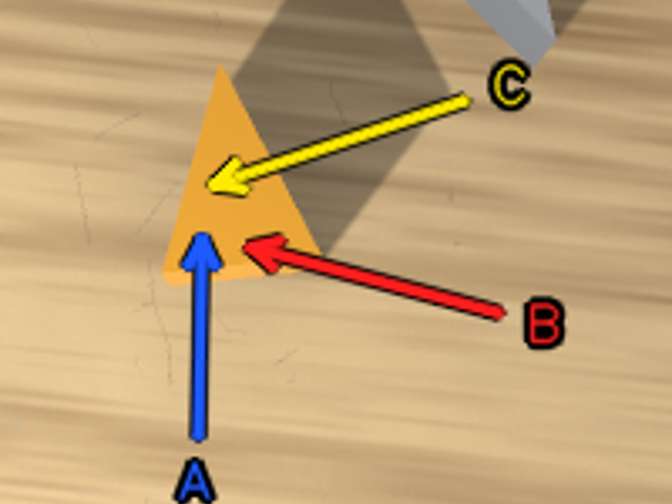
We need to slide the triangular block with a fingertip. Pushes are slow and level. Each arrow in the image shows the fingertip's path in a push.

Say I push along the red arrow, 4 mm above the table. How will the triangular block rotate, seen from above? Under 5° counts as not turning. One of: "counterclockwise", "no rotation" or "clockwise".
clockwise
